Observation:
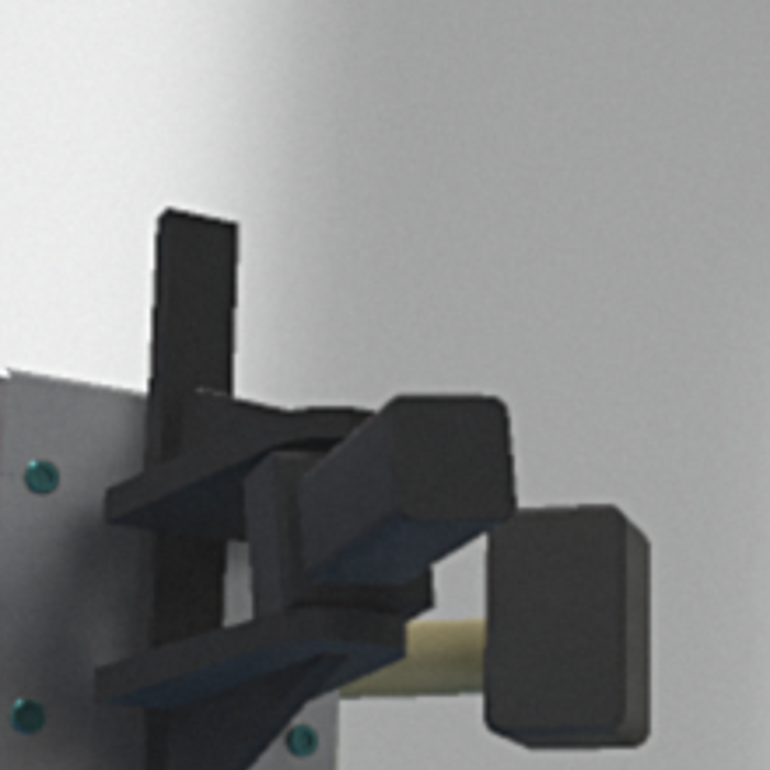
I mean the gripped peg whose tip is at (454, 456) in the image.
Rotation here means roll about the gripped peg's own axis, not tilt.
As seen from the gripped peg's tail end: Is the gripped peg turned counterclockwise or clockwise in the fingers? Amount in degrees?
6° clockwise
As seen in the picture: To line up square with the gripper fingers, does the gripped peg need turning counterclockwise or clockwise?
Clockwise
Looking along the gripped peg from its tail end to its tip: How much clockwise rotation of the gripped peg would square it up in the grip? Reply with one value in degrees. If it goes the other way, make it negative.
-6
